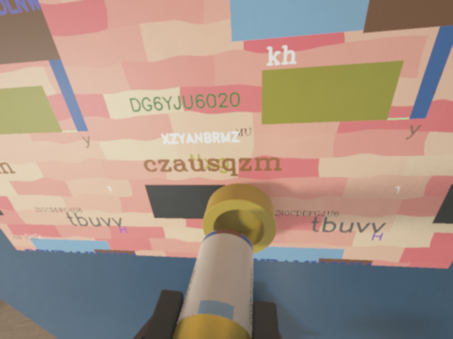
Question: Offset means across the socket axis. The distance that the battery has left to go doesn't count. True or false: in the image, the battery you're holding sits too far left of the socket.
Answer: True
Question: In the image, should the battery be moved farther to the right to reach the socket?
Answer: Yes
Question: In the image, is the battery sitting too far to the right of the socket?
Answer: No
